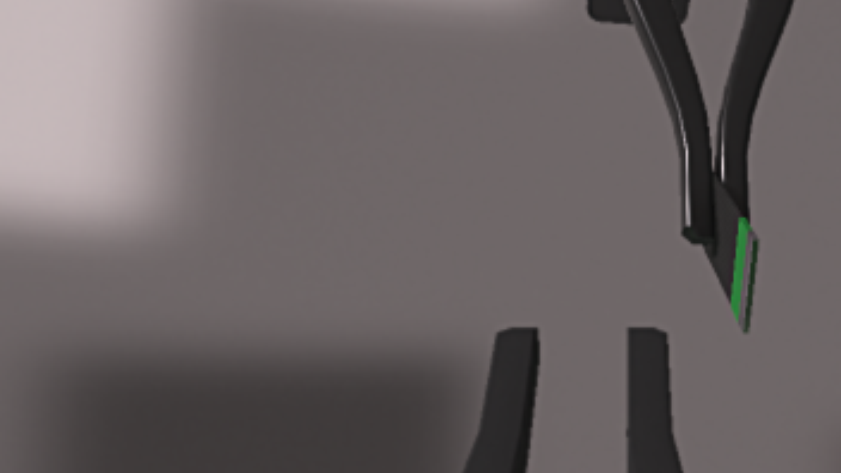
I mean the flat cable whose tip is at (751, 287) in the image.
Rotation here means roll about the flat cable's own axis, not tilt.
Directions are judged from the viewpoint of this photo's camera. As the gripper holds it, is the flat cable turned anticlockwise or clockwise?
Anticlockwise

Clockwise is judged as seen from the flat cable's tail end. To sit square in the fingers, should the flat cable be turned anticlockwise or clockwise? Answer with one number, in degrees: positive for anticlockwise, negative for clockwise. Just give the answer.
4
